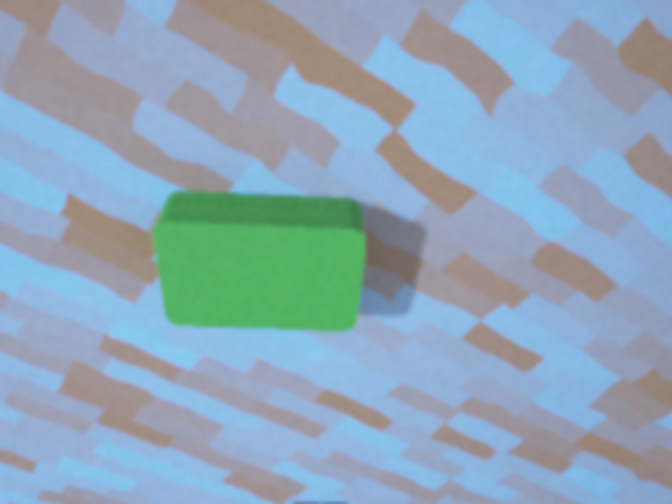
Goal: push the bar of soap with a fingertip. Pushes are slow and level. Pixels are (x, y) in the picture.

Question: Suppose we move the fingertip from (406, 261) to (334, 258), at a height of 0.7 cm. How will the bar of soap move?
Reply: It slides along with almost no turn.
